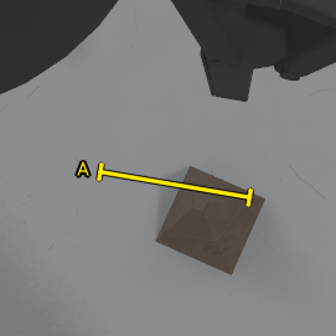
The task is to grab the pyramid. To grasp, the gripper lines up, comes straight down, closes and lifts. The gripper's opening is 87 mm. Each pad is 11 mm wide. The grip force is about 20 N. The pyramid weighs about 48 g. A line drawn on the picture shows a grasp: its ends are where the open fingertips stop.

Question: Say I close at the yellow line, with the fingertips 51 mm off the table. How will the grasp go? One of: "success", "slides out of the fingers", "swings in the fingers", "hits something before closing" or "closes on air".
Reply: success
